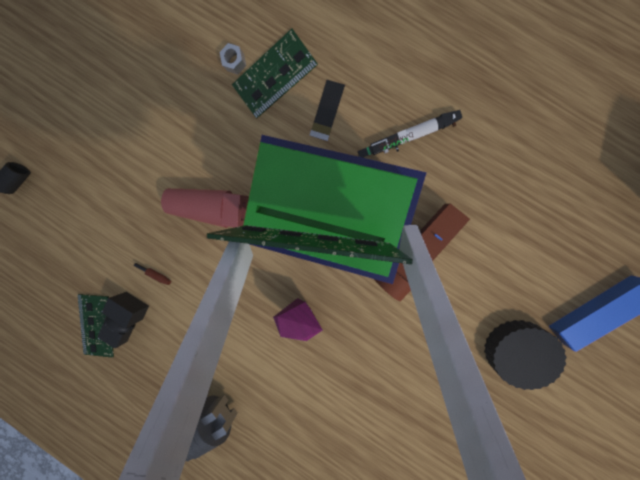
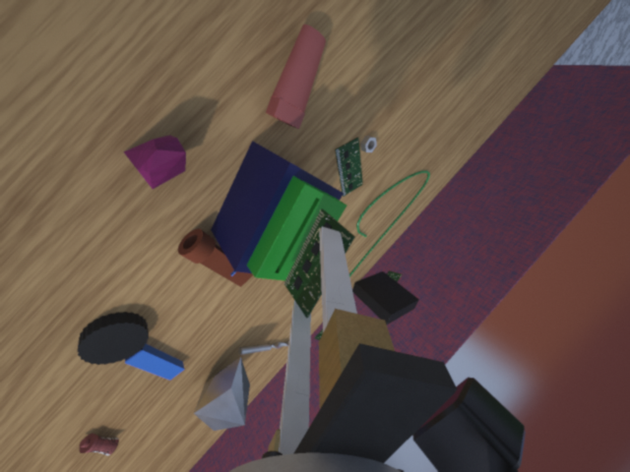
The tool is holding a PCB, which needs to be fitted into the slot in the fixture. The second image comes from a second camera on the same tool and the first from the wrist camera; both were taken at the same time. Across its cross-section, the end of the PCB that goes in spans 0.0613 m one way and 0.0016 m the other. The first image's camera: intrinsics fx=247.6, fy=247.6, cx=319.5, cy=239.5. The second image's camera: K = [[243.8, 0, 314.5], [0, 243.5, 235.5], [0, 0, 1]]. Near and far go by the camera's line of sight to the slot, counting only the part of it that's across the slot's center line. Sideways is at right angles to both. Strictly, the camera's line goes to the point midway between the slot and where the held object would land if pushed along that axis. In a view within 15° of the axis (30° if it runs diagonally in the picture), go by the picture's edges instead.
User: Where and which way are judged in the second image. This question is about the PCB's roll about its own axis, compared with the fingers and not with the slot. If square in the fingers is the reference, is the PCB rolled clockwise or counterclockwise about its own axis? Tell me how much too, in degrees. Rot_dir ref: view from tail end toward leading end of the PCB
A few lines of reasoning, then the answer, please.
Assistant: Across its leading end, its midline runs from [285, 282] to [321, 210]
Square in the fingers, that would run from [290, 281] to [315, 209]
So it's rolled about 9° clockwise
=> clockwise, 9°
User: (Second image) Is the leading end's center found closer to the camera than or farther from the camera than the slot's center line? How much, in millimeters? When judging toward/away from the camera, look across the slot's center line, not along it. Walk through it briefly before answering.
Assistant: Leading end at [302, 248], slot at [296, 237]
Gap along the axis ≈ 13.8 mm
Pushed straight in, it lands at [291, 238]
Its miss has a component of 2.4 px closer to the camera
Scale that way ≈ 1.0 px/mm
Offset = 2.4 / 1.0 = 2.4 mm
=> closer, 2.4 mm
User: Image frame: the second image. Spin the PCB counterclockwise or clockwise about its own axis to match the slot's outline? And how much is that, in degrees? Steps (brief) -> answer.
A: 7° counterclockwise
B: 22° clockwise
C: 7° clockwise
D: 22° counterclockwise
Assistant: Across its leading end, its midline runs from [285, 282] to [321, 210]
Matched to the slot, that would run from [280, 282] to [325, 211]
So it's rolled about 7° counterclockwise
=> C
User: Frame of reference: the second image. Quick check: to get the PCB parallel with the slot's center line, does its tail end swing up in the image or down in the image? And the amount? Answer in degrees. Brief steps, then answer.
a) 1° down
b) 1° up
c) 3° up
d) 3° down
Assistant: Leading end at [302, 248]
20 mm back along its center line: [317, 266]
If it were straight, that would be at [318, 265]
The difference has a component of 2.0 px down in the image
At about 1.62 px/mm, that's 2.0 / 1.62 = 1.2 mm
Its tail end leans asin(1.2 / 20) = 3° that way, so its leading end points up in the image
=> c
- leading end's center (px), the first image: [316, 235]
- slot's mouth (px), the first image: [318, 225]
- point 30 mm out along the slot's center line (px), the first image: [307, 229]
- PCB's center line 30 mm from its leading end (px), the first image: [308, 247]
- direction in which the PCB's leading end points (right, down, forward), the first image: [0.07, -0.14, 0.99]
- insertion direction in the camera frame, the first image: [0.13, -0.12, 0.98]
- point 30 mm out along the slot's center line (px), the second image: [320, 260]
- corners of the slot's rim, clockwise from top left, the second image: [316, 197], [319, 199], [278, 273], [274, 272]
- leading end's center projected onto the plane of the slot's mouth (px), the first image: [320, 232]
